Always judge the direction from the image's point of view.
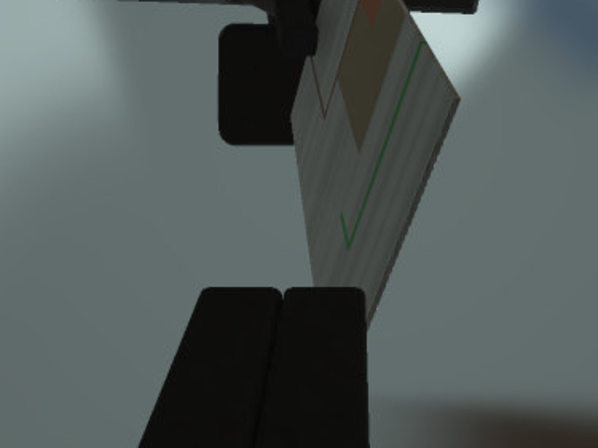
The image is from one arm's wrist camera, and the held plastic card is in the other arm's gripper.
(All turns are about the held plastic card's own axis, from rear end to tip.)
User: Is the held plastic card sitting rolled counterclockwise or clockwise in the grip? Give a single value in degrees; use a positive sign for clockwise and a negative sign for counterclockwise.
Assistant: +9
